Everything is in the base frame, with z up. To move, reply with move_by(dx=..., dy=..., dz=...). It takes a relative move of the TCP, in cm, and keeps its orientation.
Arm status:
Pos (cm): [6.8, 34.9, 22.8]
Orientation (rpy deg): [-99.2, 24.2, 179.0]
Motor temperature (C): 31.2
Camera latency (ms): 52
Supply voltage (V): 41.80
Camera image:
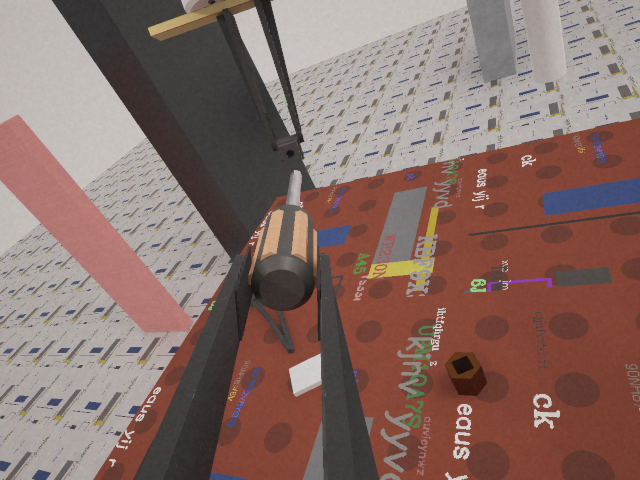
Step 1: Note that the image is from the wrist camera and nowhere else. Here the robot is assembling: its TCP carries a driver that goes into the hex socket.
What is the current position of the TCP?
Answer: [6.8, 34.9, 22.8]
